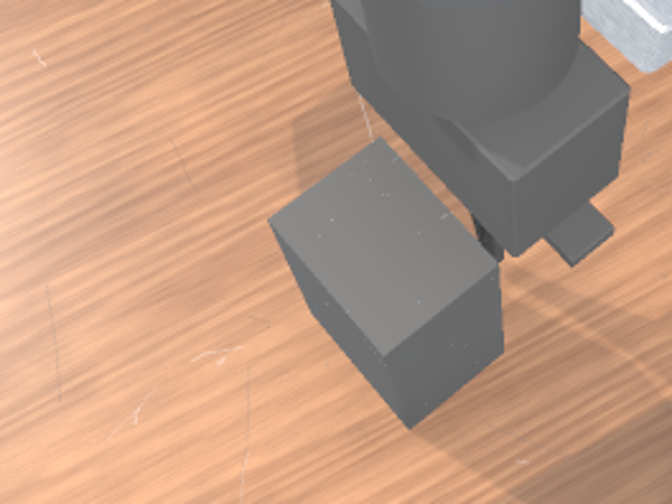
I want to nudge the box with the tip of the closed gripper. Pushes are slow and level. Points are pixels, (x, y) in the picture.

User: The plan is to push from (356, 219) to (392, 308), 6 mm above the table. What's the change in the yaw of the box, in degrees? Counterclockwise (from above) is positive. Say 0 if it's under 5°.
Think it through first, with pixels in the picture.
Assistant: In the picture, it goes mostly down.
The center of mass is at (395, 291). Projected to the push's height, it's at (405, 327).
The push's line passes through the center of mass.
Pushing down, through the center of mass, slides it with almost no turn.
Answer: 0
